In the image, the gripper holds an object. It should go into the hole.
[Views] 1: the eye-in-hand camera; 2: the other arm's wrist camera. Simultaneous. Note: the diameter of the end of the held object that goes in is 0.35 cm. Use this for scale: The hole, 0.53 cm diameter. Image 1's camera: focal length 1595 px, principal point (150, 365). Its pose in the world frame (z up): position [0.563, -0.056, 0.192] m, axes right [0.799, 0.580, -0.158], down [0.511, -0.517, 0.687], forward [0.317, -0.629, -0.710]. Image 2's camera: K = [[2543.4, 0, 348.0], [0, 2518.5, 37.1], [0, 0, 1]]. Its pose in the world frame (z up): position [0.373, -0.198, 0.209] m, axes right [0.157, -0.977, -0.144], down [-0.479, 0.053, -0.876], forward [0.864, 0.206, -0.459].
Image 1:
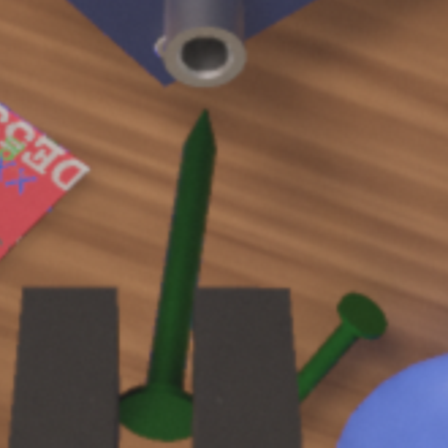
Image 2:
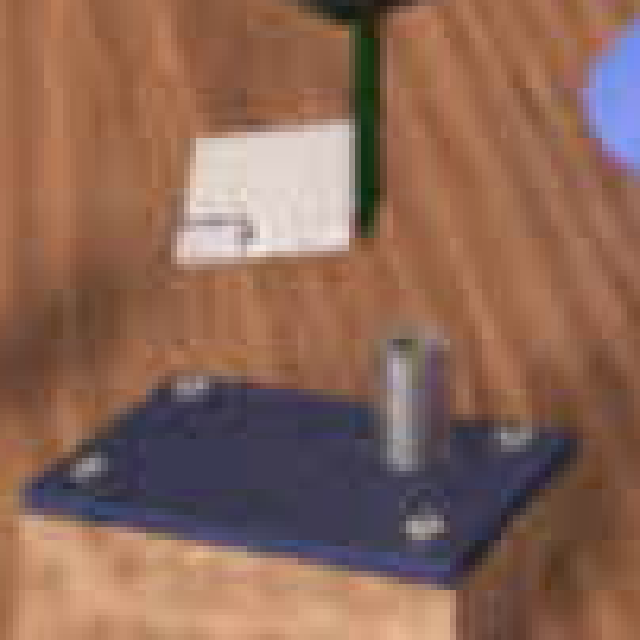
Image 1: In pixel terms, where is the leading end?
(205, 110)
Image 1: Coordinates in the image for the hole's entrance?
(204, 57)
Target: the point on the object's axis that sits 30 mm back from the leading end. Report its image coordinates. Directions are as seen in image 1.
(170, 348)
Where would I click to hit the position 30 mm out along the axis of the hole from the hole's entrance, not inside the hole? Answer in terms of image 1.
(209, 275)
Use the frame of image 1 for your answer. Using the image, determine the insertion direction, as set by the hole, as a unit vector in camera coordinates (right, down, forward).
[0.01, -0.82, 0.57]
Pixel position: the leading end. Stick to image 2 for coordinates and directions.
(366, 243)
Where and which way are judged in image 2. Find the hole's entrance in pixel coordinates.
(411, 341)
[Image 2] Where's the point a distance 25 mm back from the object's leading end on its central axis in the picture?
(368, 34)
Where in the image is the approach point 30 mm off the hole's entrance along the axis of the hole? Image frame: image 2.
(402, 88)
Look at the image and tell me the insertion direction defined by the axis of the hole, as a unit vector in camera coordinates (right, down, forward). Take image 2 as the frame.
[0.04, 0.96, 0.26]
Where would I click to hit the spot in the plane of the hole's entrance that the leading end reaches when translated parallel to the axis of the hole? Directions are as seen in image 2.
(371, 351)
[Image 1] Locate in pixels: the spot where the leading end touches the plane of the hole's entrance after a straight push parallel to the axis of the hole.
(203, 21)
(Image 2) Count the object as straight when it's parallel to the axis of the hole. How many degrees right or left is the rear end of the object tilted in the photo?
3° right.
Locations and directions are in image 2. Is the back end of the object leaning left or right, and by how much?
Right, 3°
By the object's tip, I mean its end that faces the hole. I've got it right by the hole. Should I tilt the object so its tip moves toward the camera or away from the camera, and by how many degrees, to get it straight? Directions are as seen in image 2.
Tip toward the camera, 6°
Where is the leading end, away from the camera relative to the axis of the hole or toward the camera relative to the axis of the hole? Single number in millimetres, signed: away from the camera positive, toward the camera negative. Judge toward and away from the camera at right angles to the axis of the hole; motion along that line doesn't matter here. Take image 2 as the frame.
-2.4
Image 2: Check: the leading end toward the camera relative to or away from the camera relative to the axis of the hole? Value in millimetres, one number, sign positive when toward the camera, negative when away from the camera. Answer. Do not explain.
2.4
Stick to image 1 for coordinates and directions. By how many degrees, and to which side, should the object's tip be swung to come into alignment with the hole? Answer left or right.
7 degrees, left
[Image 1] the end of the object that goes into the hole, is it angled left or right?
right
